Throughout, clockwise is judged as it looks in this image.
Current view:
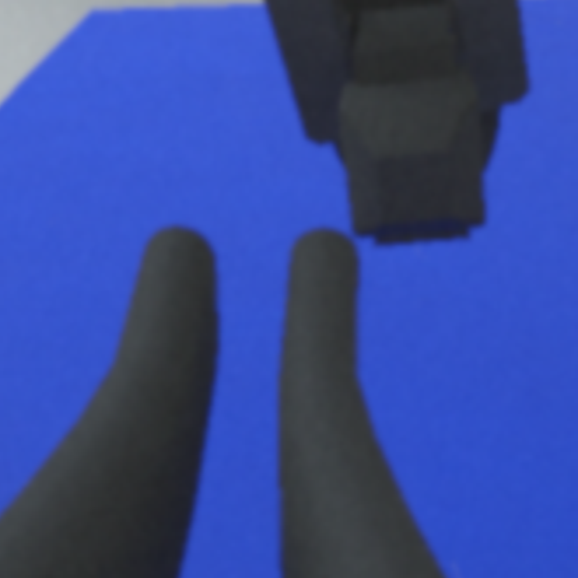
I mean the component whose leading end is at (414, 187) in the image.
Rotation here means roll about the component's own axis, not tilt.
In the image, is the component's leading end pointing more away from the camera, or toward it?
toward

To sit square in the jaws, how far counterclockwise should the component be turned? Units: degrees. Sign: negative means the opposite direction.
6.5
